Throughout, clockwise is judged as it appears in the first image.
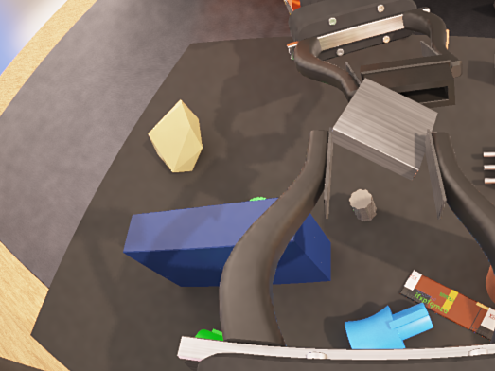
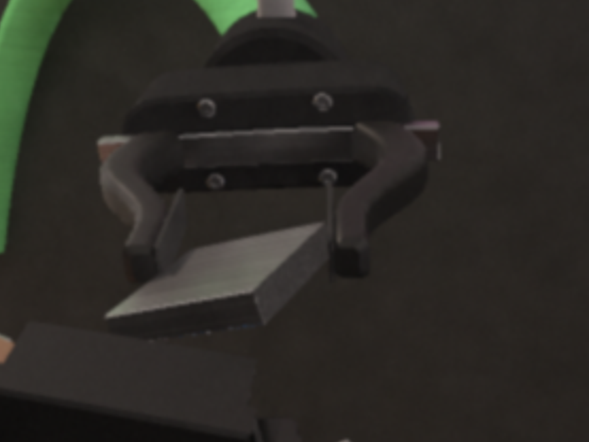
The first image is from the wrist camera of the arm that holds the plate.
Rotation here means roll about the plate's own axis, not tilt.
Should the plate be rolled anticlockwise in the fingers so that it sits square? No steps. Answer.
Yes
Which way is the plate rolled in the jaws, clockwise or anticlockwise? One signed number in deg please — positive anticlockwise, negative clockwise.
-16
